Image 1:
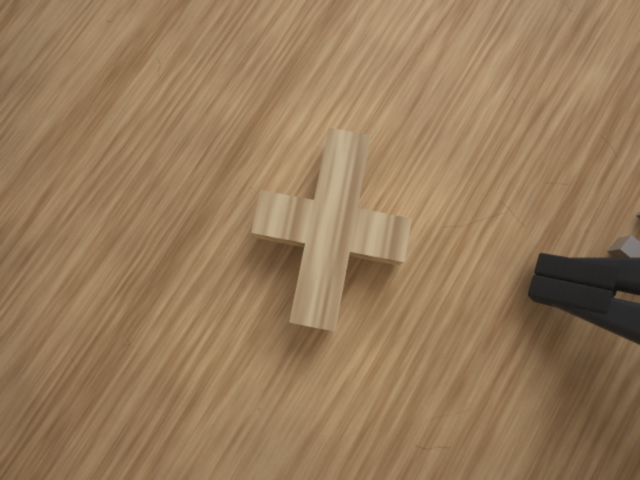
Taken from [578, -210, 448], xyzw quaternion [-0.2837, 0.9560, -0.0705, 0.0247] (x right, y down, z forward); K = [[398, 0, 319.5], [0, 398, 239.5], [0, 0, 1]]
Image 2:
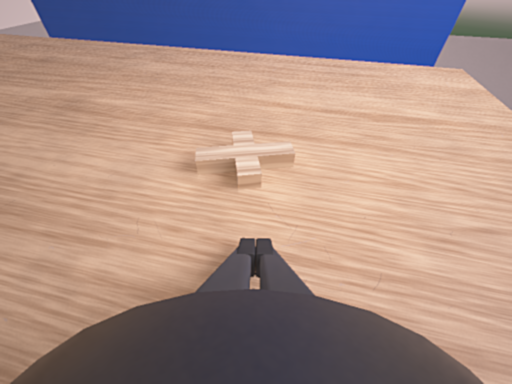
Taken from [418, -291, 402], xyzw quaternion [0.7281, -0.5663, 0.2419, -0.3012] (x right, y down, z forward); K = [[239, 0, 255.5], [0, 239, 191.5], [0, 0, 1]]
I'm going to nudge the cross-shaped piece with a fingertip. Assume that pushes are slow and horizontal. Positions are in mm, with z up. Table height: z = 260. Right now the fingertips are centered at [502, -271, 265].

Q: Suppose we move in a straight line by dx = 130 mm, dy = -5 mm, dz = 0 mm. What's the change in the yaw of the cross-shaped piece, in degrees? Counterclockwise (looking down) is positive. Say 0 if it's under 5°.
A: 37

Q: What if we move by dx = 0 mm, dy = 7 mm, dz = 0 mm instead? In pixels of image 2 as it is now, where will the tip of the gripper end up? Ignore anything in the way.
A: [245, 245]

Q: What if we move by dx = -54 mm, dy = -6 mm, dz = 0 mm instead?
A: [241, 343]
